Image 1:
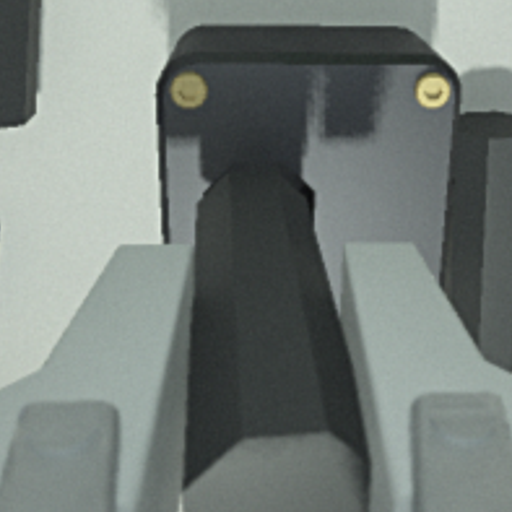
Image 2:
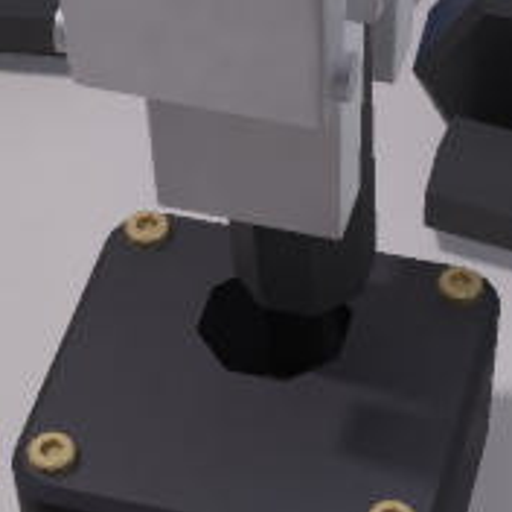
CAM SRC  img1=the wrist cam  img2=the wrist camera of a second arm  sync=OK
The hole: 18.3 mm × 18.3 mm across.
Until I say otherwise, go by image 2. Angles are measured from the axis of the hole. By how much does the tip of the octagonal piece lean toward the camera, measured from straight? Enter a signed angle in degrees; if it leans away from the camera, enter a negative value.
-3°
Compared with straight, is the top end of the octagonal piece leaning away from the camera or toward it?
Toward
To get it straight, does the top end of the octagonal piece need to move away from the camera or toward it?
Away
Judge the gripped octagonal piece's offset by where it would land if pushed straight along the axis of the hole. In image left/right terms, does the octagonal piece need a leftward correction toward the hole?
Yes
